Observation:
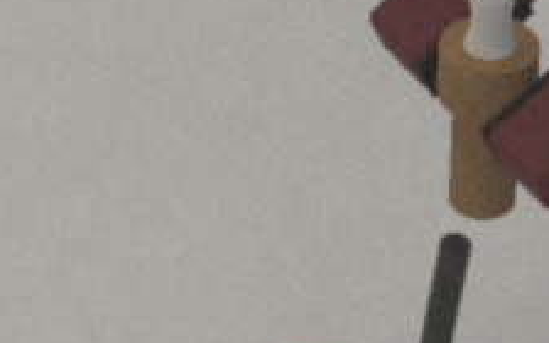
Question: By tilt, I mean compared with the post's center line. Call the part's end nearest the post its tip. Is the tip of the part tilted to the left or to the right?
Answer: The tip is tilted to the right.
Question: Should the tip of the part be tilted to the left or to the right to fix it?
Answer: The tip should be tilted to the left.
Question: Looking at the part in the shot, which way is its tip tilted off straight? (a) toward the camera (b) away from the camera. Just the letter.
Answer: a
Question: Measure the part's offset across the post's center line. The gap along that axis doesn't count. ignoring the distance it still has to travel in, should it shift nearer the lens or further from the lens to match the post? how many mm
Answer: further from the lens, 5 mm
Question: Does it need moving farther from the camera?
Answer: Yes.
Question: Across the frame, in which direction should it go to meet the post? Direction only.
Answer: left
